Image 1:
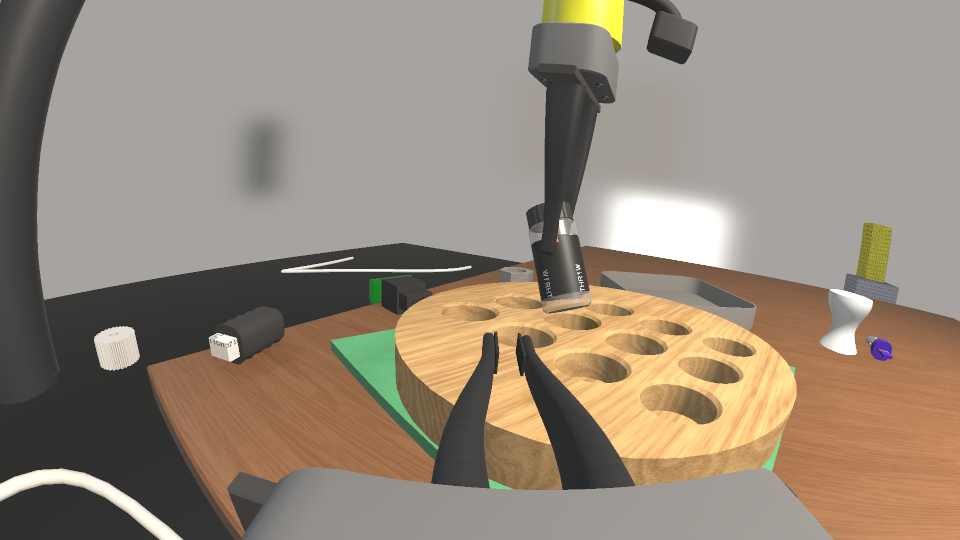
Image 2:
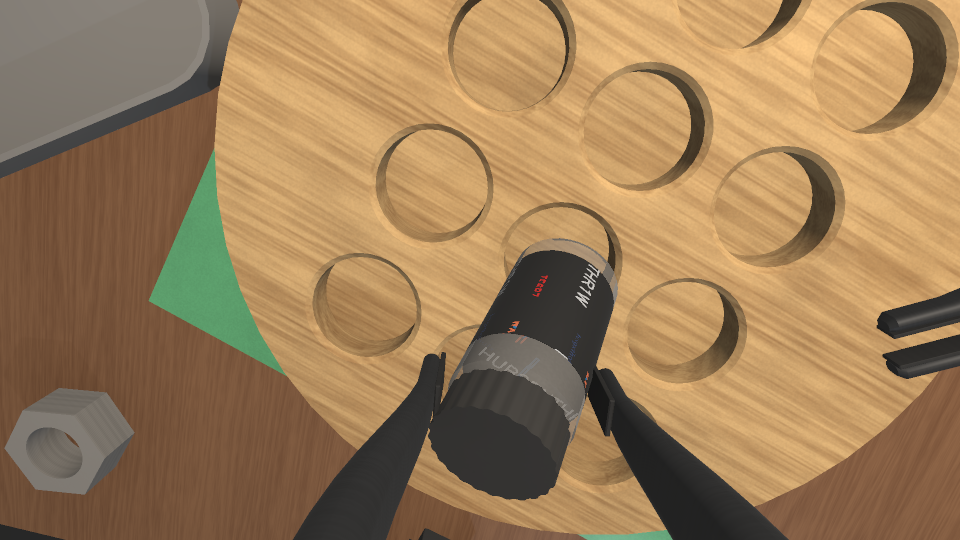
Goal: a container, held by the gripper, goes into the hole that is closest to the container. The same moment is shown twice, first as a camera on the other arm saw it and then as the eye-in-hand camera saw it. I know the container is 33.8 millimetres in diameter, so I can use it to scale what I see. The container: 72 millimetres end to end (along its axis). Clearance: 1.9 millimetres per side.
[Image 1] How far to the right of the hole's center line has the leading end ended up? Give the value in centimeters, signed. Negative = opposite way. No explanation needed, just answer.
-0.35
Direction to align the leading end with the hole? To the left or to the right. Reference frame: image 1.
Right
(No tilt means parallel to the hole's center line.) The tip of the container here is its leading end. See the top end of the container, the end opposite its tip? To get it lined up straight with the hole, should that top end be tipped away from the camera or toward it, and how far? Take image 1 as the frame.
Toward the camera, 20 degrees.
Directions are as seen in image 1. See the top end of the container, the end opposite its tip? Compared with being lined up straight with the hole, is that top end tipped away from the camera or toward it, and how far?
Away from the camera, 20 degrees.
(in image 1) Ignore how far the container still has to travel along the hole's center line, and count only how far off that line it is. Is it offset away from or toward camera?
Toward
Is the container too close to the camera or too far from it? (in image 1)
Too close
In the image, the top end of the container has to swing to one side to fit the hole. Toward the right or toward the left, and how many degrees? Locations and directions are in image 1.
Toward the right, 18°
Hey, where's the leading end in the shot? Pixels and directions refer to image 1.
(567, 309)
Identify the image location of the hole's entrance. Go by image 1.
(571, 319)
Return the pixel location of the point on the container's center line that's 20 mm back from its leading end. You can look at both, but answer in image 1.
(562, 280)
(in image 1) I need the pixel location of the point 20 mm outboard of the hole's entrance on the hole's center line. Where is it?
(575, 290)
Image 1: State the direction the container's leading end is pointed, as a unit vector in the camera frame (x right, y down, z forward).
[0.15, 0.97, -0.19]
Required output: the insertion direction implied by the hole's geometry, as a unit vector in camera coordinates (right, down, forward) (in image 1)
[-0.07, 0.97, 0.21]
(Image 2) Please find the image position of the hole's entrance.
(559, 263)
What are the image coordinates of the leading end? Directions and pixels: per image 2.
(566, 279)
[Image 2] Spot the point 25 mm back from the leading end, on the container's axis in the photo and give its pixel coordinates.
(545, 328)
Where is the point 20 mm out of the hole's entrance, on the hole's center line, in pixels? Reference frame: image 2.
(564, 281)
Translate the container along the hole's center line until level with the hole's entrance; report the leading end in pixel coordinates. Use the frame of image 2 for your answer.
(564, 273)
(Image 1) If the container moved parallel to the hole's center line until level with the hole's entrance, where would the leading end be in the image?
(566, 319)
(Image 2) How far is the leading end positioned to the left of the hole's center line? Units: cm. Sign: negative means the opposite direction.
-0.08
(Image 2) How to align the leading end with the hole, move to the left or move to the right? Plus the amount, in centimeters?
0.08 cm left
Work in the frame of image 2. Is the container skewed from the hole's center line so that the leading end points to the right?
Yes
